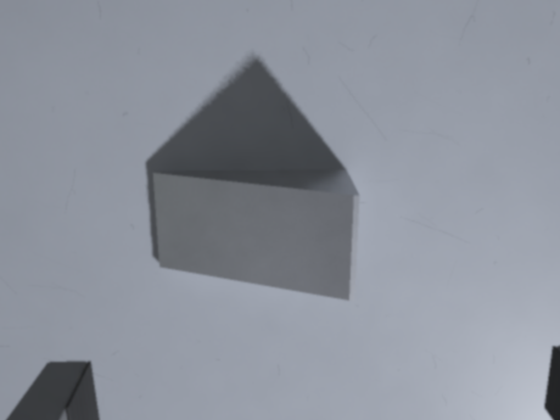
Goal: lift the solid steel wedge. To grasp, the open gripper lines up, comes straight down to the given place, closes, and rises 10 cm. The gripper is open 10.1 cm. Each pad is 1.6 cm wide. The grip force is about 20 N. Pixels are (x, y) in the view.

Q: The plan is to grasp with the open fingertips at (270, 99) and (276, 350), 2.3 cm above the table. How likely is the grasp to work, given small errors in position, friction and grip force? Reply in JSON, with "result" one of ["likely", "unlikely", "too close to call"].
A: {"result": "likely"}
